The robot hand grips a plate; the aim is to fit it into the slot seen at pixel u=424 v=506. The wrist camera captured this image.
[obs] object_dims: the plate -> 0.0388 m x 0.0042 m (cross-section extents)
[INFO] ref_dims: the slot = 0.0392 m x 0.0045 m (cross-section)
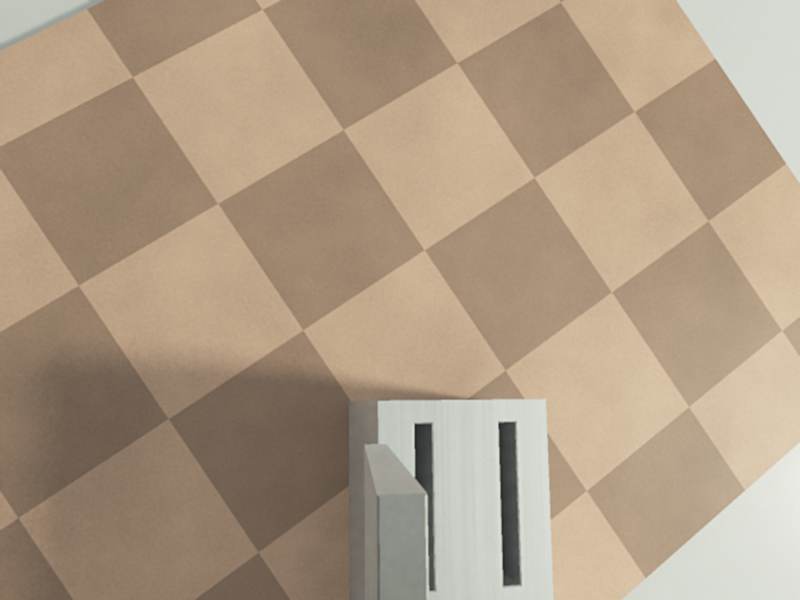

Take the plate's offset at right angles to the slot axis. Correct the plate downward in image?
No
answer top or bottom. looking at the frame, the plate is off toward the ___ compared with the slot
bottom
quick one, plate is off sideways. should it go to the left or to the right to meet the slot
to the right
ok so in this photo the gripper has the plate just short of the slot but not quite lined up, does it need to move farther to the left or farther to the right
farther to the right
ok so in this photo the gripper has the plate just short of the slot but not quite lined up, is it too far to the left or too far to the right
too far to the left
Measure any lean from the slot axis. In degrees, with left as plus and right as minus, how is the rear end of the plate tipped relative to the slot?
+8°
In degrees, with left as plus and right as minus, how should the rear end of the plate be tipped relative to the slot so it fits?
-8°
